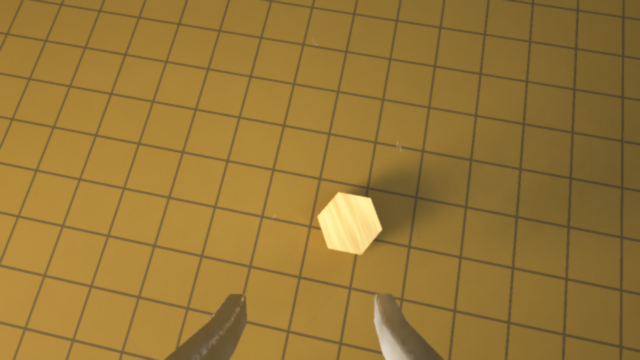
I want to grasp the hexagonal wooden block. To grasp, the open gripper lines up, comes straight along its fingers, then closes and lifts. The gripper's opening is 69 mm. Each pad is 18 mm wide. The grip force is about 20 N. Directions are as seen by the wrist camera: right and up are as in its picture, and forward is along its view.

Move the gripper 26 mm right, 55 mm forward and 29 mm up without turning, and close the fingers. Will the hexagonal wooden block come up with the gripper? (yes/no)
yes

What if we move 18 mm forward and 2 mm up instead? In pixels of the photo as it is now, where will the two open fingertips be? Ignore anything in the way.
(253, 293) and (368, 293)

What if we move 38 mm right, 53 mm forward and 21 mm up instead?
(318, 248) and (414, 248)

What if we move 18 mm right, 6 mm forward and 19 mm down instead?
(281, 338) and (405, 338)

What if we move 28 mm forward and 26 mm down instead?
(257, 331) and (366, 331)
